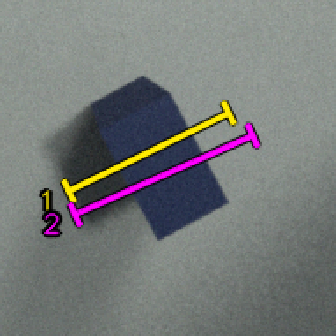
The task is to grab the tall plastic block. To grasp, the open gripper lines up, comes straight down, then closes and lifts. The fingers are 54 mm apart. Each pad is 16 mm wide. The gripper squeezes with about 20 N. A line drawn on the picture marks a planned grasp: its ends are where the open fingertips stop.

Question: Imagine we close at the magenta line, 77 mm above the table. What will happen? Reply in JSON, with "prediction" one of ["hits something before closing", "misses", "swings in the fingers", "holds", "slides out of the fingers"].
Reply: {"prediction": "holds"}
